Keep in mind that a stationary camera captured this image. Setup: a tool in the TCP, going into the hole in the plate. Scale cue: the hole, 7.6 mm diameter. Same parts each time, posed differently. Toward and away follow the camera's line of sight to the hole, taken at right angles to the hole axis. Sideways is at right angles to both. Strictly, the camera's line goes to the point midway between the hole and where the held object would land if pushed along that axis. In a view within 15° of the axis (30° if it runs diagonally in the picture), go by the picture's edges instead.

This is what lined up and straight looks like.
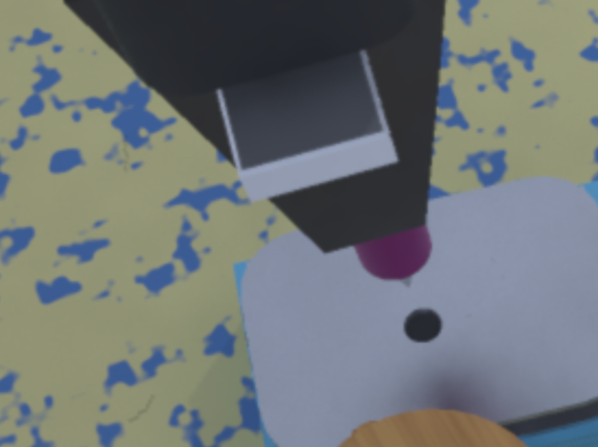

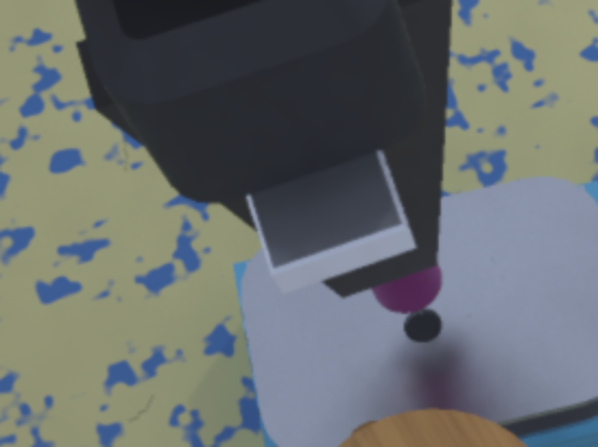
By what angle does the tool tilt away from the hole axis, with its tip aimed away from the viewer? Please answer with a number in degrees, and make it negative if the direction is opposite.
+2
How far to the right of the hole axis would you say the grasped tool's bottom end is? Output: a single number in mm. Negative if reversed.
0
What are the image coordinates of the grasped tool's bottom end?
(421, 313)

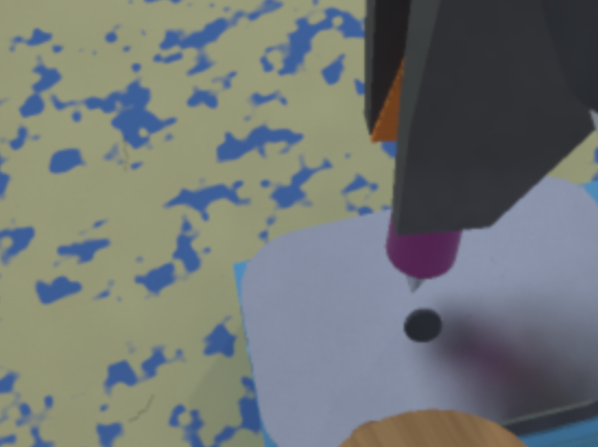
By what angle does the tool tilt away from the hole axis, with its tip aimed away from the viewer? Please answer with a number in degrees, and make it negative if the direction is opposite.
-1
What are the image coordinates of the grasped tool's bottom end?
(412, 291)

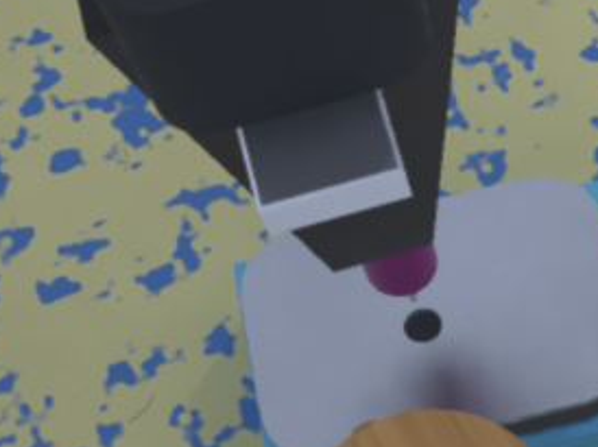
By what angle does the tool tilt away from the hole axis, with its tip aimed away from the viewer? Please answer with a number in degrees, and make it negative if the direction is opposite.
0
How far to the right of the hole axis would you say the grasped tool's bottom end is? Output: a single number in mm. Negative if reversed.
0
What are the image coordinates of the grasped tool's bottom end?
(414, 300)

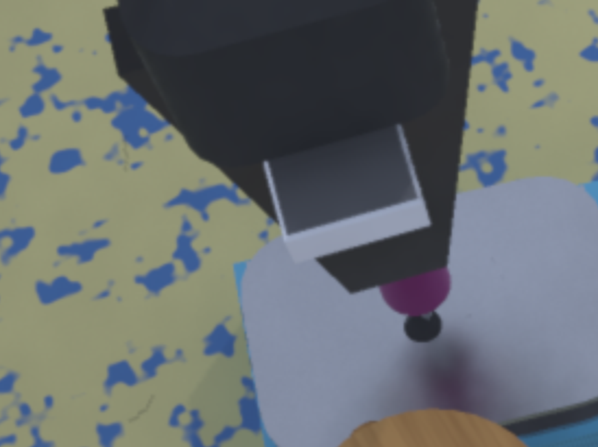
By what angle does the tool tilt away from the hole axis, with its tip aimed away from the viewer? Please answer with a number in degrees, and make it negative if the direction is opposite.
0
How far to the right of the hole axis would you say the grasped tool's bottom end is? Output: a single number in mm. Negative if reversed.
+1
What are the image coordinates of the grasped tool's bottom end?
(427, 318)

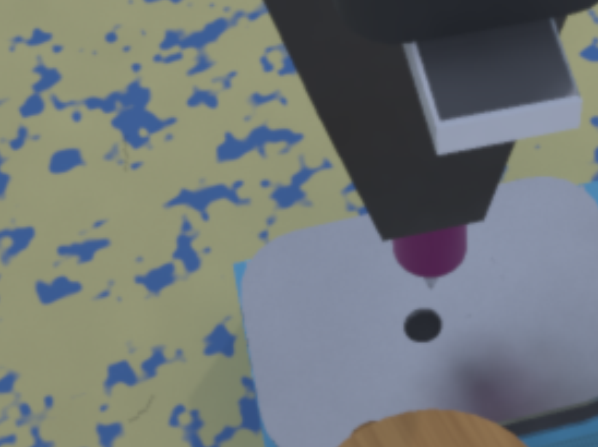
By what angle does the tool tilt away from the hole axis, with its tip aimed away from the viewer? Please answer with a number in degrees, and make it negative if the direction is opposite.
0
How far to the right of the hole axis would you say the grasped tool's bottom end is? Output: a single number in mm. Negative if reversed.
+4
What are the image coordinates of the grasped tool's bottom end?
(431, 287)

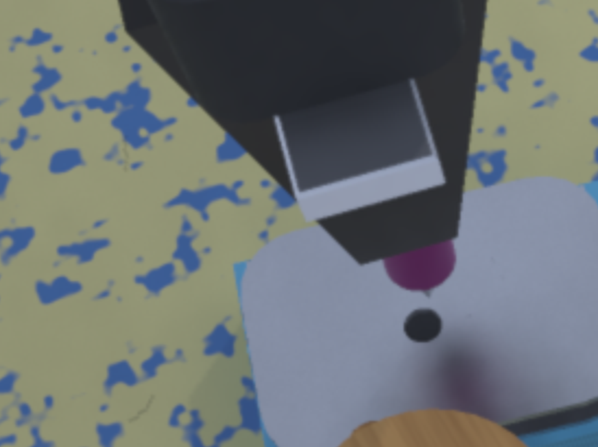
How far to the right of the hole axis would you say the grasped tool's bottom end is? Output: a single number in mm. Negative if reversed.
+3
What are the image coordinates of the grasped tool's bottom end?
(429, 296)

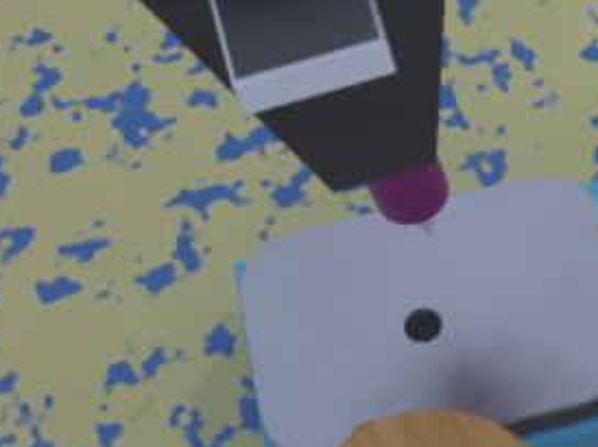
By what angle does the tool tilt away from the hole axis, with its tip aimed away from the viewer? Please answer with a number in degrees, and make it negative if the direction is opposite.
-1
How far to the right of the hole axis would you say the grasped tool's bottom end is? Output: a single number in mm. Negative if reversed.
+7
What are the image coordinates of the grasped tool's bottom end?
(429, 232)
